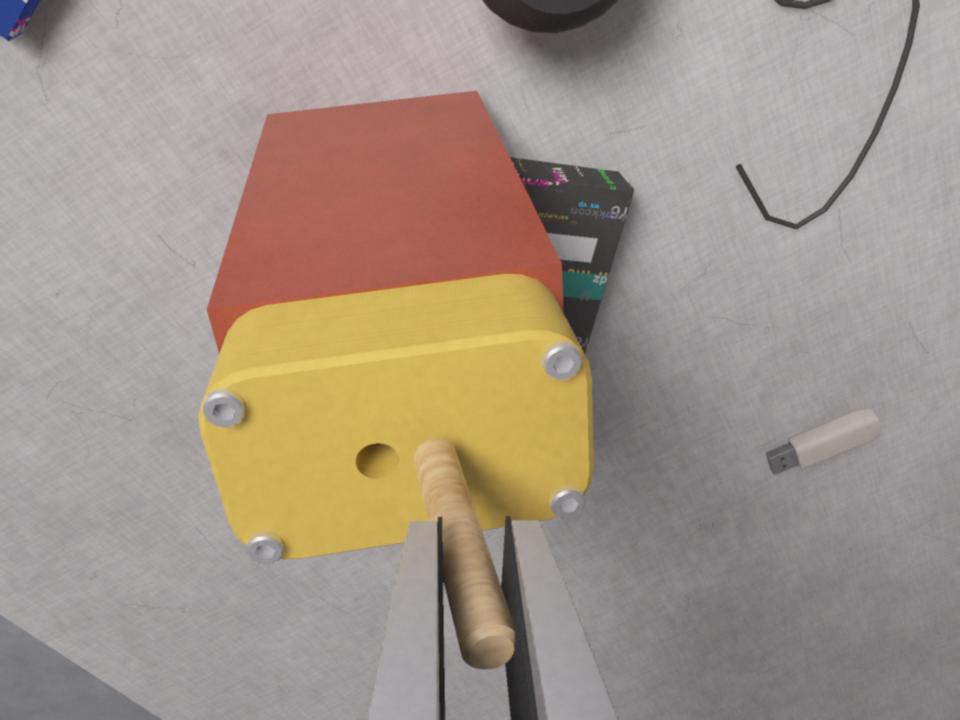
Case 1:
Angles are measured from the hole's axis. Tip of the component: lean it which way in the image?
Right
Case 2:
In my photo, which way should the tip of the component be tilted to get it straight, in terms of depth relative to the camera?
Toward the camera
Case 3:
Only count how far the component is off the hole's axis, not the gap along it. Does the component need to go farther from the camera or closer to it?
Farther from the camera, by 3 mm.
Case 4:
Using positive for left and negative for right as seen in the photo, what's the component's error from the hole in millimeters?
-10 mm
